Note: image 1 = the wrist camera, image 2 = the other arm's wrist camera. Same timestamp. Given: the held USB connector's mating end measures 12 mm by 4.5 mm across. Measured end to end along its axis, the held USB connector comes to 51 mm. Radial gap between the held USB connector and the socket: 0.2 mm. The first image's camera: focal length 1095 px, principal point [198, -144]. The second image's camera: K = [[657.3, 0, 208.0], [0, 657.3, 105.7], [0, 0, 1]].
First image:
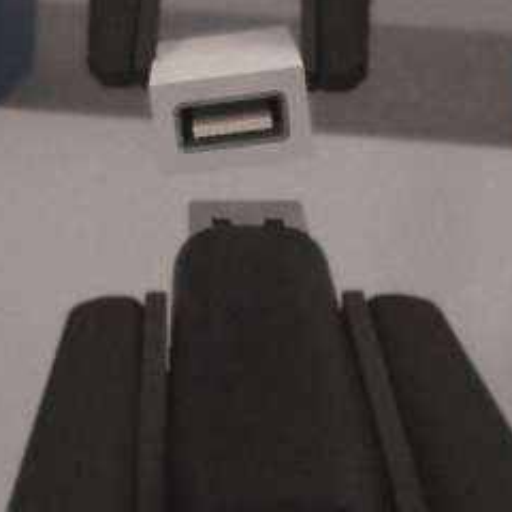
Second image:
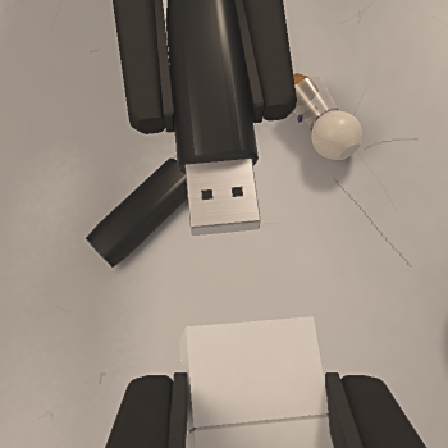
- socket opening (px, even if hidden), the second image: [243, 328]
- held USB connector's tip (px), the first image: [245, 220]
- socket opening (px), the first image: [231, 121]
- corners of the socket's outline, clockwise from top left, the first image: [178, 108], [280, 95], [285, 135], [183, 148]
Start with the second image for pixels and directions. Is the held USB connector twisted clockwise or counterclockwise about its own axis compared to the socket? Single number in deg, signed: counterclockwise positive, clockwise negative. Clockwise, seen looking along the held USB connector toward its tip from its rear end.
-8
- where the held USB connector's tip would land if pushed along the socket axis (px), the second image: [237, 334]
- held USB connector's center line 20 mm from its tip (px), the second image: [214, 126]
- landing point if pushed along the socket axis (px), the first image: [238, 165]
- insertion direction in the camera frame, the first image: [0.00, -0.05, 1.00]
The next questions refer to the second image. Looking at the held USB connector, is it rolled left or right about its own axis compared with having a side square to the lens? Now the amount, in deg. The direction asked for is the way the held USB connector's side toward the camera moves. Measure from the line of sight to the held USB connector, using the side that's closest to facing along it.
right, 3 deg
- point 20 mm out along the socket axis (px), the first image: [238, 178]
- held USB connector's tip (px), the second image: [225, 228]
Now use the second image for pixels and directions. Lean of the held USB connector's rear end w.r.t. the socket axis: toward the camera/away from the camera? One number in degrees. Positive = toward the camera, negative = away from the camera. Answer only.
-1
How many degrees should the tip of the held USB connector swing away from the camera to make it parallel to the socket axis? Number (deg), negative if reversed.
1
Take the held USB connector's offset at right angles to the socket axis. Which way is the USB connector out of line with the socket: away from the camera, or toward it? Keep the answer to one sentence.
It is out of line away from the camera.
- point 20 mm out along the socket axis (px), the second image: [229, 204]
